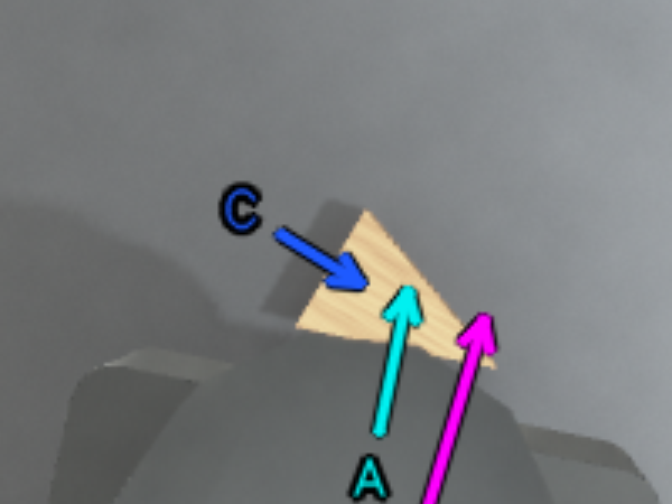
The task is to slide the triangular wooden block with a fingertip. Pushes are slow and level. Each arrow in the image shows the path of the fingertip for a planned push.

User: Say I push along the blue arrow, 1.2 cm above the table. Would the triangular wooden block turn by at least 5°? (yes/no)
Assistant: no

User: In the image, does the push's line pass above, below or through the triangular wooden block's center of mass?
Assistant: Through it

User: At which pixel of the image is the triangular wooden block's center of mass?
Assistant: (387, 299)

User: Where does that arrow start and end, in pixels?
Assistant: From (280, 234) to (360, 283)
